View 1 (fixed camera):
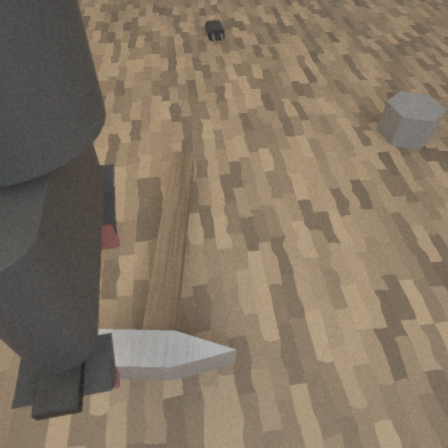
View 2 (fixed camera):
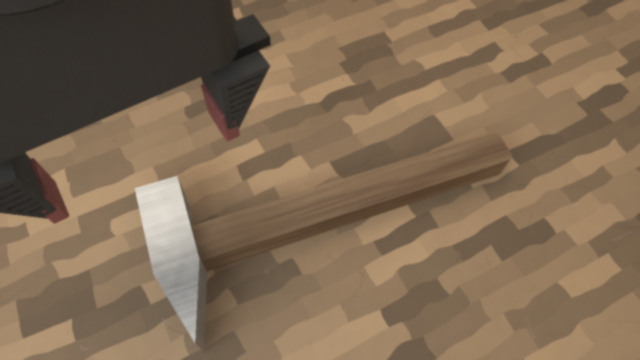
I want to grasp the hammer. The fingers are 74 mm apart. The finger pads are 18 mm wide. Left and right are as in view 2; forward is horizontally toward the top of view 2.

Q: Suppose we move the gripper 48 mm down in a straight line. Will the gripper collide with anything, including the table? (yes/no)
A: no
